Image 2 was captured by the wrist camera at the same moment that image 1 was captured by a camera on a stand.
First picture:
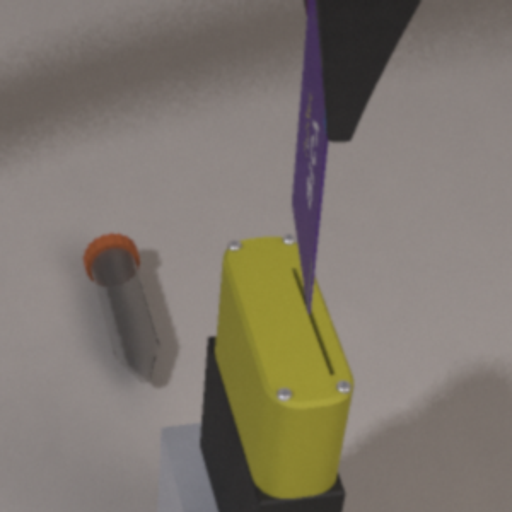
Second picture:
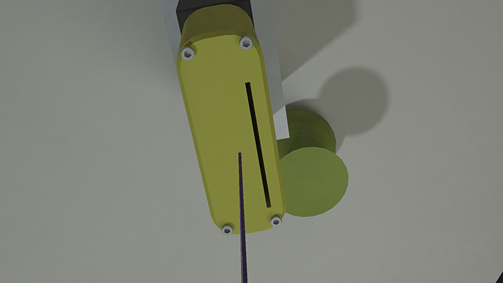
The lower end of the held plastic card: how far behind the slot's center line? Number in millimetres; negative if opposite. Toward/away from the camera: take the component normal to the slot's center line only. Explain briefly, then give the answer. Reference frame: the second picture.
The second picture: tip at [241, 225], slot at [259, 148]
The first picture: tip at [300, 256], slot at [312, 319]
Let g be the gap along the axis, d the offset away from the second picture's camera, and s the offset to the right in the second picture
s ≈ -10.1 mm
In the second picture it looks 23.5 mm out along the axis: 0.45 g + 0.89 d + 0.05 s = 23.5
In the first picture it looks 19.5 mm out along the axis: 0.74 g - 0.64 d + 0.21 s = 19.5
Solving: g = 36.6 mm, d = 8.5 mm
Answer: 8.5
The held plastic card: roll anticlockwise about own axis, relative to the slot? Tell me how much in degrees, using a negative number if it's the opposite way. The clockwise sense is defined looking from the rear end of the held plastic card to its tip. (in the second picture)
-9
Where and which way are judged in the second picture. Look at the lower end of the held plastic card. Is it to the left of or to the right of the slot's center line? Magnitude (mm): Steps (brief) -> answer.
Tip at [241, 225], slot at [259, 148]
Gap along the axis ≈ 36.6 mm
Pushed straight in, it lands at [236, 171]
Its miss has a component of 26.0 px to the left
Scale that way ≈ 2.56 px/mm
Offset = 26.0 / 2.56 = 10.2 mm
Answer: left, 10.2 mm
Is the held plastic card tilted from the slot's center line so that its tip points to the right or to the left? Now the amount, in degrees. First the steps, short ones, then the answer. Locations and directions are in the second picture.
Tip at [241, 225]
20 mm back along its center line: [242, 265]
If it were straight, that would be at [245, 265]
The difference has a component of 2.4 px to the left
At about 3.43 px/mm, that's 2.4 / 3.43 = 0.7 mm
Its rear end leans asin(0.7 / 20) = 2° that way, so its tip points to the right
Answer: right, 2°
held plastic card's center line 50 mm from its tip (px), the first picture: [312, 127]
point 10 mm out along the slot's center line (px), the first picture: [316, 298]
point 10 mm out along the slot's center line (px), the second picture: [261, 160]
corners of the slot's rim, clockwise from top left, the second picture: [245, 84], [250, 83], [271, 206], [266, 206]
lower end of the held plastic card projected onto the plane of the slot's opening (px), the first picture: [289, 338]
